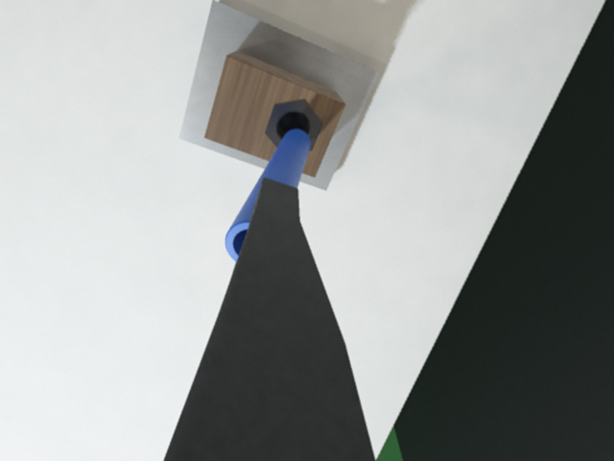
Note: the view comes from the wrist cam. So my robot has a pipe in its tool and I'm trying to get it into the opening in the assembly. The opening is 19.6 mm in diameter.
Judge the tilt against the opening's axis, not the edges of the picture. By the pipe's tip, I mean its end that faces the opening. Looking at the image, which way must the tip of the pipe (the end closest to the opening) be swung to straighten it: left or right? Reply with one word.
left

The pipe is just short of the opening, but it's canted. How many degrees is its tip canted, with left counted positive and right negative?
-8°

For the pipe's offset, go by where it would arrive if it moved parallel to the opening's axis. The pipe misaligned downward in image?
Yes

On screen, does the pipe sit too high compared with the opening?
No

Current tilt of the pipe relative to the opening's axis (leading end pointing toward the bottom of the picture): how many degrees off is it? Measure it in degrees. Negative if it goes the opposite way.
1

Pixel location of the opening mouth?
x=293, y=128

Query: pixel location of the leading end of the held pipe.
x=296, y=143

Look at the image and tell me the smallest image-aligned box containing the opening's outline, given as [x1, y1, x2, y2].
[277, 111, 309, 144]

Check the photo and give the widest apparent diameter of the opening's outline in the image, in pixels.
32 px

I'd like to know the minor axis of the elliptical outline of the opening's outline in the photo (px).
32 px

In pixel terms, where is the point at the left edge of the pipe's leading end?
x=282, y=143

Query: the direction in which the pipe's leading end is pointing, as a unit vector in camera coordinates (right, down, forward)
[0.09, -0.45, 0.89]

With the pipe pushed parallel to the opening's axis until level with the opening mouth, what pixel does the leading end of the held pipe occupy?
x=296, y=138
